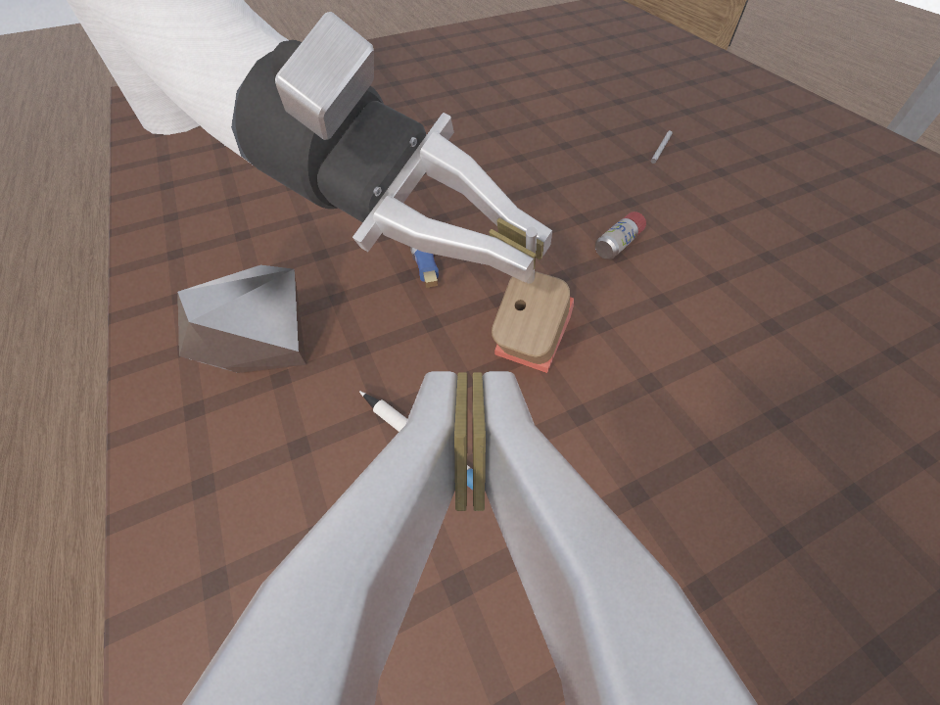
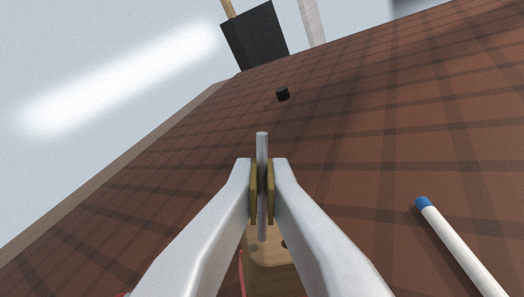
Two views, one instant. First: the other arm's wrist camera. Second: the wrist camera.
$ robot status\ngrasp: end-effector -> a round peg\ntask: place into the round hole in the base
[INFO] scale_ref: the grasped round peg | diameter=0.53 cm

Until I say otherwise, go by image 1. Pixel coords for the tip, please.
(529, 279)
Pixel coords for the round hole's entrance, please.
(520, 305)
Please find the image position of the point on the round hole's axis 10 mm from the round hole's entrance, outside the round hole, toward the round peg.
(518, 300)
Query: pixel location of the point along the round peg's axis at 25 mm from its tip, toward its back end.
(530, 263)
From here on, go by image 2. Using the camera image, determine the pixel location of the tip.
(261, 238)
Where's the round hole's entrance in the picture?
(287, 243)
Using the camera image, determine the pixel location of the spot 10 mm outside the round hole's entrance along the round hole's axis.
(289, 231)
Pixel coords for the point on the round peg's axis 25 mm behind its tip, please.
(261, 202)
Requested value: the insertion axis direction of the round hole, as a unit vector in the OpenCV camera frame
[-0.08, 0.89, 0.44]
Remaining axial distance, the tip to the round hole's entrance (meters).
0.0058 m
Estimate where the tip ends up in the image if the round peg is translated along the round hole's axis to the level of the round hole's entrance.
(261, 245)
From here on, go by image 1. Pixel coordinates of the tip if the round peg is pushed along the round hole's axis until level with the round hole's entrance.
(530, 282)
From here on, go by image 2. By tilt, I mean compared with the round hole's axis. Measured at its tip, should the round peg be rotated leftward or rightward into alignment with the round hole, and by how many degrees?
Leftward, 5.4°
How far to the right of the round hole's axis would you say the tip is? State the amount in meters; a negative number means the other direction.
-0.0148
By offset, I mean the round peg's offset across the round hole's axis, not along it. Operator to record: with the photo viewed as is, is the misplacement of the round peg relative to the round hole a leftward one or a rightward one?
Leftward
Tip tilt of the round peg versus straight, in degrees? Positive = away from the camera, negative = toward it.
-2.3°
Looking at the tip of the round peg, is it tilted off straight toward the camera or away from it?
Toward
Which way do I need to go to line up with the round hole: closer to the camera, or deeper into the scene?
Deeper into the scene.
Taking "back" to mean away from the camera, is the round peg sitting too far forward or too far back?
too far forward
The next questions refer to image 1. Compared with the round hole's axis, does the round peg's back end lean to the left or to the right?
Right
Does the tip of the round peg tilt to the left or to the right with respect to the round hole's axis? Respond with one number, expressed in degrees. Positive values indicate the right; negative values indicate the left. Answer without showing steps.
-5.8
